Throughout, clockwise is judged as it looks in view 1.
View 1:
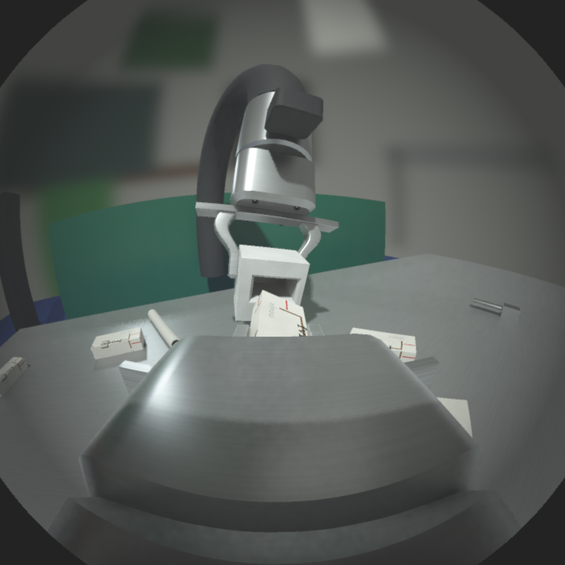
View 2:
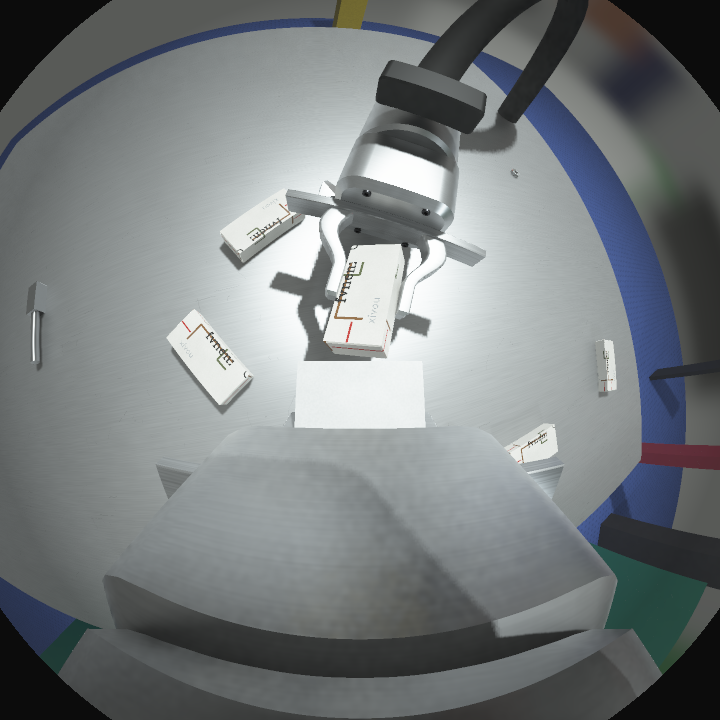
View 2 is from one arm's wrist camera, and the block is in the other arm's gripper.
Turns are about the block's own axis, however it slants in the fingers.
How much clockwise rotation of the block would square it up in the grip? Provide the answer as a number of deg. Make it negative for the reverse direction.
-27.1
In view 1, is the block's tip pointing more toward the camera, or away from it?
away
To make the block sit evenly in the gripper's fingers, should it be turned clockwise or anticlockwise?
anticlockwise
